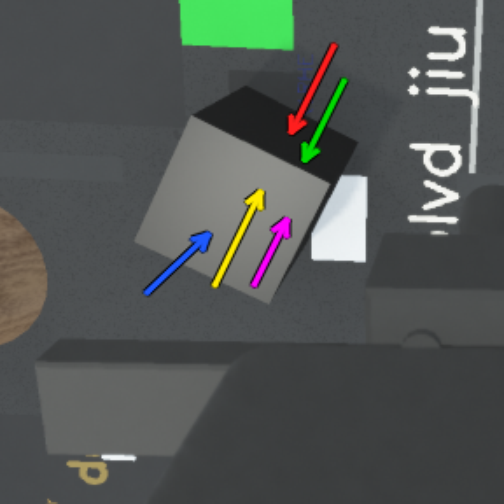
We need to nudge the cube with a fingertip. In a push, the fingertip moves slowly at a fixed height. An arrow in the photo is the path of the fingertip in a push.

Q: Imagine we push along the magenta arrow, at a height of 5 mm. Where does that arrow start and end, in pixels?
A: From (254, 284) to (286, 220)

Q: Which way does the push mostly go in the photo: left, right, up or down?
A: up

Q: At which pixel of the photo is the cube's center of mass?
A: (256, 187)

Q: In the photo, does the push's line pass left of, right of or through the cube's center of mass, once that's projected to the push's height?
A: Right of it

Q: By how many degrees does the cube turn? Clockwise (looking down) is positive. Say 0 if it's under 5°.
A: -27
